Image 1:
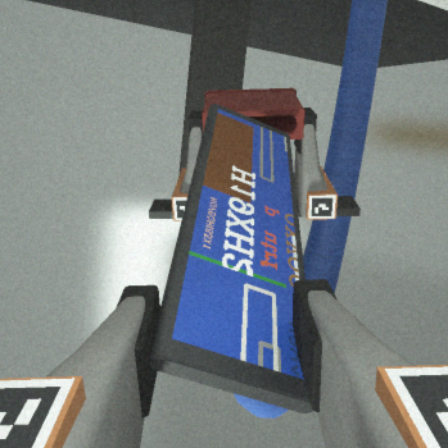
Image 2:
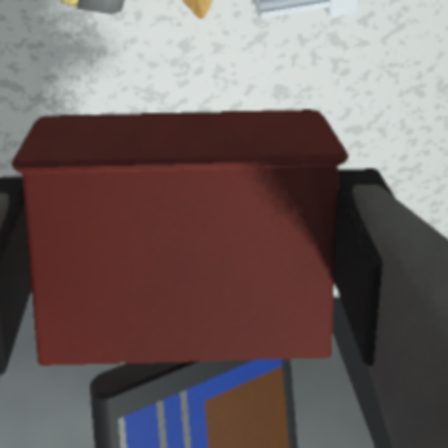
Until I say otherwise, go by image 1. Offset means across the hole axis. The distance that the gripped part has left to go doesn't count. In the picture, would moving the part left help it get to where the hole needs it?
No

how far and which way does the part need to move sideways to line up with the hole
1.7 mm right

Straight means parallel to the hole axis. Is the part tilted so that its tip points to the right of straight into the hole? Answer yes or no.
yes

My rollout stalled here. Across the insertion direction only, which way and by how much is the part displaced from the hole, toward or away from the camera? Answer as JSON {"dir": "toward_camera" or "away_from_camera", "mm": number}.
{"dir": "toward_camera", "mm": 4.1}

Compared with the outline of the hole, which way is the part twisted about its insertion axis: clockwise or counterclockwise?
It's twisted clockwise.

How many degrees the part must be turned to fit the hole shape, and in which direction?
26° counterclockwise

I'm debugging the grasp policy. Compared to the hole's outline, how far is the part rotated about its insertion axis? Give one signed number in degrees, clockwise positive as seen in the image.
26°

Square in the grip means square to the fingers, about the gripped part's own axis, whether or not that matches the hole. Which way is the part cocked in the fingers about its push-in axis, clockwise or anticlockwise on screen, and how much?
clockwise, 25°

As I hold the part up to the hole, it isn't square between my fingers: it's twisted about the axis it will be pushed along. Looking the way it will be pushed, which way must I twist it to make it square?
Counterclockwise

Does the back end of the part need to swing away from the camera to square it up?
No

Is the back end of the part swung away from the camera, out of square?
Yes
